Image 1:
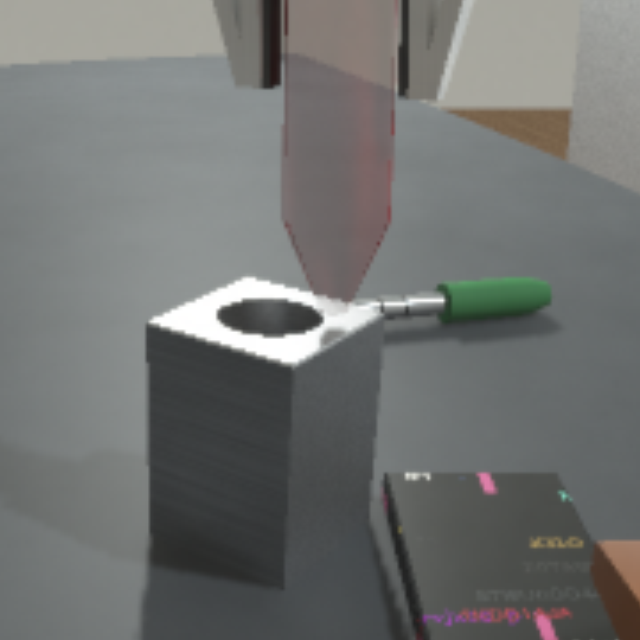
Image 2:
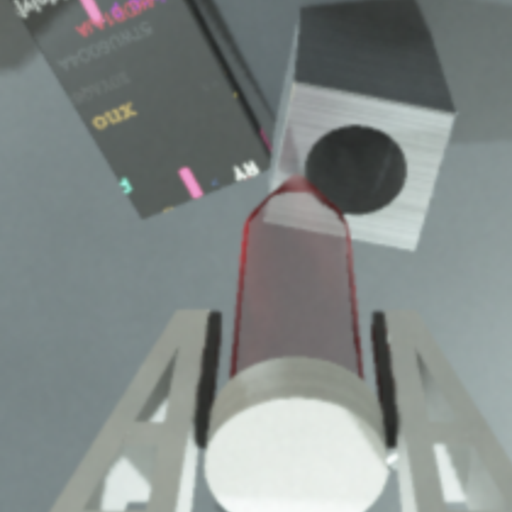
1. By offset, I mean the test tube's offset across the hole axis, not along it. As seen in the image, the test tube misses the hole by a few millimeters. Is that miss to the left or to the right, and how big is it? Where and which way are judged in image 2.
To the left, 11 mm

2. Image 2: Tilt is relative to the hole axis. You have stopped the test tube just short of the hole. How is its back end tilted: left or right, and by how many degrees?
Right, 2.0°

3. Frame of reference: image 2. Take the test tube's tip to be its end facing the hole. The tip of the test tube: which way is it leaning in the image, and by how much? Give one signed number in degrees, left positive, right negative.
2.0°

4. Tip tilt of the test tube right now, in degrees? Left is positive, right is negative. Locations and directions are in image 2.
+2.0°

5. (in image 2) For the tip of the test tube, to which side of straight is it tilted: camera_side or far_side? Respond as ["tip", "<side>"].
["tip", "camera_side"]

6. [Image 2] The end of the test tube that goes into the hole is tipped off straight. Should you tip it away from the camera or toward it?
away

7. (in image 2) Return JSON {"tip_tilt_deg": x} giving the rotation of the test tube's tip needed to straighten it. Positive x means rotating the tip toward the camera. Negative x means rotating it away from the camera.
{"tip_tilt_deg": -2.3}

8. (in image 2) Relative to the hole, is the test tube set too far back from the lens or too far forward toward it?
Too far back from the lens, 2 mm.
